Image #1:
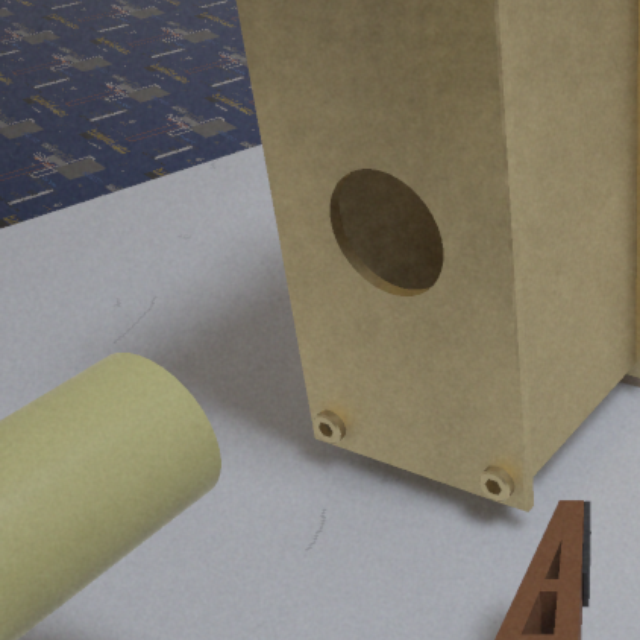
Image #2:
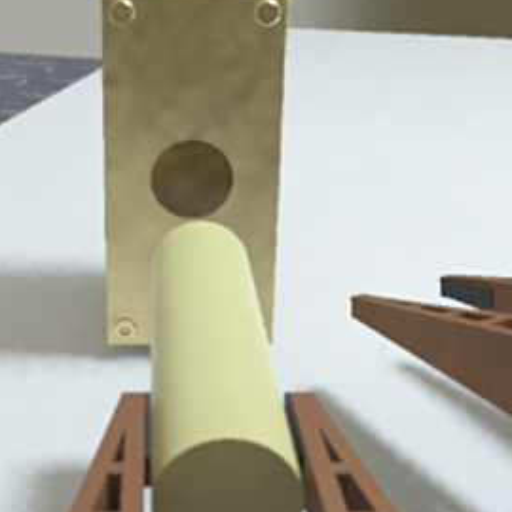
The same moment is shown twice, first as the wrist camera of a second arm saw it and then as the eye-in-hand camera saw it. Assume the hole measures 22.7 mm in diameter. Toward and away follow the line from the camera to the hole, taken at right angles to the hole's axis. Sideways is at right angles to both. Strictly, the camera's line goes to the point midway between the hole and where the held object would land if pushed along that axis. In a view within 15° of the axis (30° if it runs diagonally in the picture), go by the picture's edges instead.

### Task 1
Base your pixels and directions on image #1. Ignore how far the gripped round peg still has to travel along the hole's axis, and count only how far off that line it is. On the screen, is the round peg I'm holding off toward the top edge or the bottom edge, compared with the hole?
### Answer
bottom
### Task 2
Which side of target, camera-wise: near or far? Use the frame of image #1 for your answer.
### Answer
Far.
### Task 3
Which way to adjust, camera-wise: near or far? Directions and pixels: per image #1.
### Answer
Near.
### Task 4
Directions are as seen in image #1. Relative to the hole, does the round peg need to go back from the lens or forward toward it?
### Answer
Forward toward the lens, 2.8 mm.
